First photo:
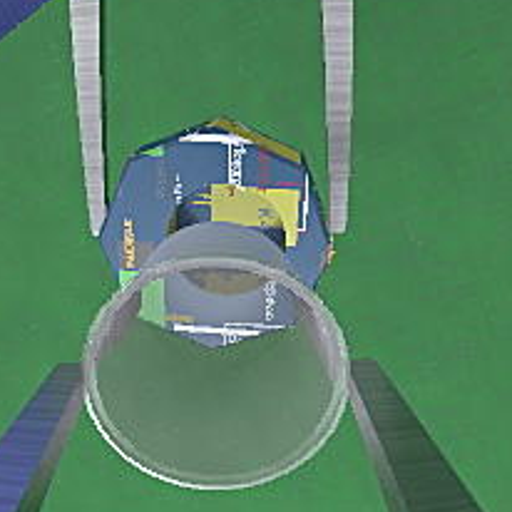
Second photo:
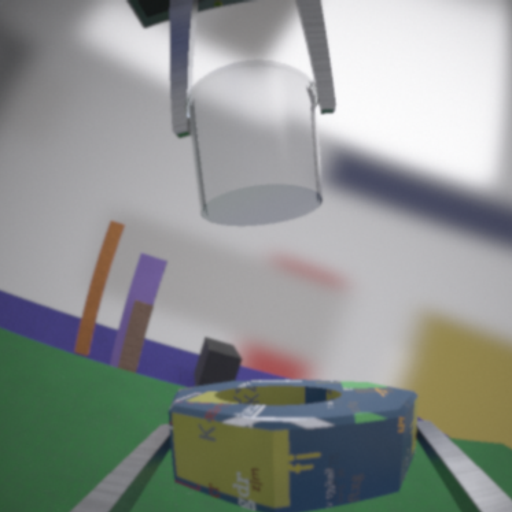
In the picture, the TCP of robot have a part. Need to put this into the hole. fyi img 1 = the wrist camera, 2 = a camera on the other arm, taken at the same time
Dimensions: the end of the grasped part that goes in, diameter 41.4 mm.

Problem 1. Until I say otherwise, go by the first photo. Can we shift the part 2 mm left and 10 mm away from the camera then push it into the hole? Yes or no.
No. Tilt the part's rear end 4.5° left and 7.3° away from the camera, pivoting on its leading end. Then make that move, and push it straight in.
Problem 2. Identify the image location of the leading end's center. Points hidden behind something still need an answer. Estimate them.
(217, 298)
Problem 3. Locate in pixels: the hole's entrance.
(225, 241)
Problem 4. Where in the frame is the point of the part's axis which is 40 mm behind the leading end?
(215, 372)
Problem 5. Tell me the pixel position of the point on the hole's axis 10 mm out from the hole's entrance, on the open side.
(222, 251)
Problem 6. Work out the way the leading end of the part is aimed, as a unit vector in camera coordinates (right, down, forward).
[0.01, -0.18, 0.98]
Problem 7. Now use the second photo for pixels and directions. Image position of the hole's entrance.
(278, 393)
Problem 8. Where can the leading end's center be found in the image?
(261, 208)
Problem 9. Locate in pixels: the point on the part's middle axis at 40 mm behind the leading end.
(252, 114)
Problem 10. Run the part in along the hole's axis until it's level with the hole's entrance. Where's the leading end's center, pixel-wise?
(260, 397)
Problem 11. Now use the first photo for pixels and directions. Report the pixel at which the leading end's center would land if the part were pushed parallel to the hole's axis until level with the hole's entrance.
(238, 219)
